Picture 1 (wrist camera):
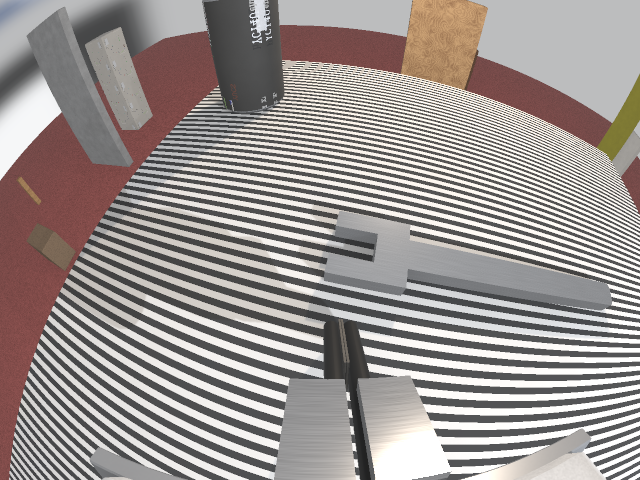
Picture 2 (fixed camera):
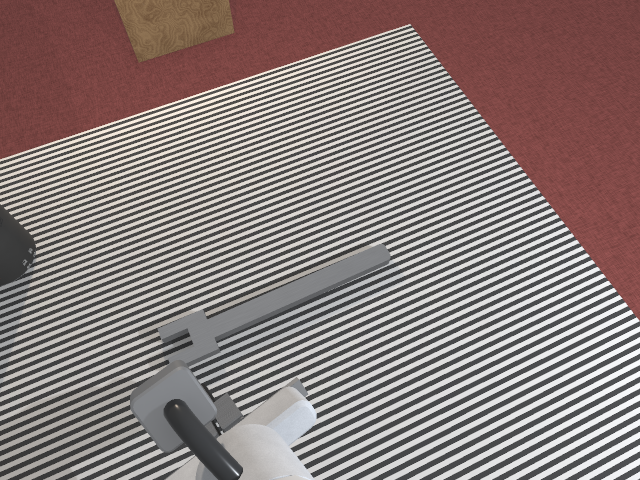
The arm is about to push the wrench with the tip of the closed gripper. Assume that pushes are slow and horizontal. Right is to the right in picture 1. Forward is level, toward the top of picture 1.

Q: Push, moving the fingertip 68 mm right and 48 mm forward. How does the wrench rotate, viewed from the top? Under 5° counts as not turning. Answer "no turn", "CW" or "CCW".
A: CW

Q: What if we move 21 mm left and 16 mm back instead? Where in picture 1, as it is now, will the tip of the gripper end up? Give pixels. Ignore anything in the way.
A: [296, 363]

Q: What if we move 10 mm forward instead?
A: [339, 311]

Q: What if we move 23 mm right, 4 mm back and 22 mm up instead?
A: [397, 325]

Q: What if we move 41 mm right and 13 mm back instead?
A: [423, 352]
